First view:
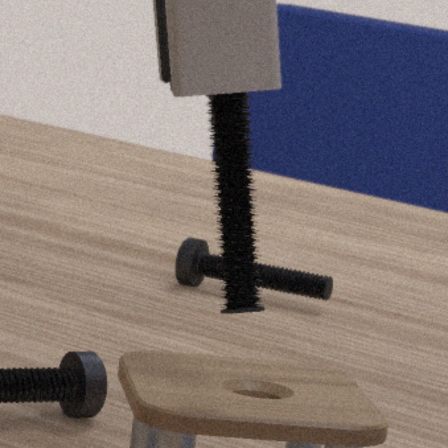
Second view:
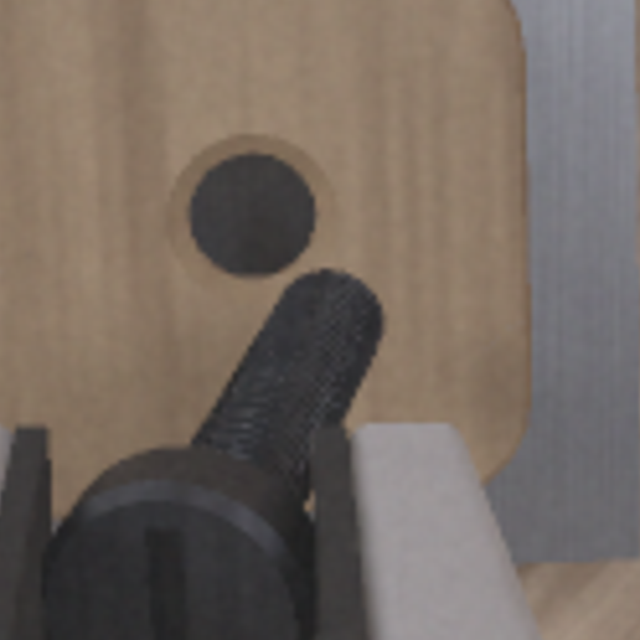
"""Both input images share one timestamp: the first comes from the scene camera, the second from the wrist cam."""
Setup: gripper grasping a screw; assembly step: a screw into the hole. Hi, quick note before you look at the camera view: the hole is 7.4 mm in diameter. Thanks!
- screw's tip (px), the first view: [242, 312]
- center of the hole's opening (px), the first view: [257, 388]
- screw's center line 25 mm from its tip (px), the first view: [229, 117]
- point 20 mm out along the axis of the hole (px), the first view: [277, 240]
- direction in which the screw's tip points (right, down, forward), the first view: [0.07, 1.00, 0.01]
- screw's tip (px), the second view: [330, 320]
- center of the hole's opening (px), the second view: [252, 219]
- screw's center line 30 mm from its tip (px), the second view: [206, 551]
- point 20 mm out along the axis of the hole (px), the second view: [253, 270]
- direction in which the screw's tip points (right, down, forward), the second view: [0.20, -0.31, 0.93]
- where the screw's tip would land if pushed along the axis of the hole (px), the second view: [324, 289]
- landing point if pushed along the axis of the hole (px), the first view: [232, 393]

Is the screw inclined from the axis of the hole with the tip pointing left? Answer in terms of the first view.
no

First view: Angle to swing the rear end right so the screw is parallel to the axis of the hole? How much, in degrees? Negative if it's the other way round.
11.4

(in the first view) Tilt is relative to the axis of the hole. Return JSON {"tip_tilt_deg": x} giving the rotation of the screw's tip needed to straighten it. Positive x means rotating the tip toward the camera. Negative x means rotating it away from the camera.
{"tip_tilt_deg": -10.2}

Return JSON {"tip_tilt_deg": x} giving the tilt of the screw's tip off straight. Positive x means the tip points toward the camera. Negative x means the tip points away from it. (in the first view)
{"tip_tilt_deg": 10.2}

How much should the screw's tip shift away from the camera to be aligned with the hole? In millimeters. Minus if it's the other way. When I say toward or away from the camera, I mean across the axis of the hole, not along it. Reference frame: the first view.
4.7

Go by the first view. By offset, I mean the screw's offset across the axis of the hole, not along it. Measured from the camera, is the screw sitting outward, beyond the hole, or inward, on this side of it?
Inward

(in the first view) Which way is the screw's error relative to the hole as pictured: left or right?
Left

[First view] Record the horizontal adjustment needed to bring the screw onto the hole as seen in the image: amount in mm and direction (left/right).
3.3 mm right

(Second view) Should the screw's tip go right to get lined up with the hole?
no

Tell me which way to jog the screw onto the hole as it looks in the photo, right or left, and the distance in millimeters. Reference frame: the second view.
Left, 4.1 millimeters

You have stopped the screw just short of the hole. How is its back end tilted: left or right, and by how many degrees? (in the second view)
Left, 11.7°

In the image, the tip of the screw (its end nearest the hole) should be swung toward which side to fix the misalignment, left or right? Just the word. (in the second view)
left
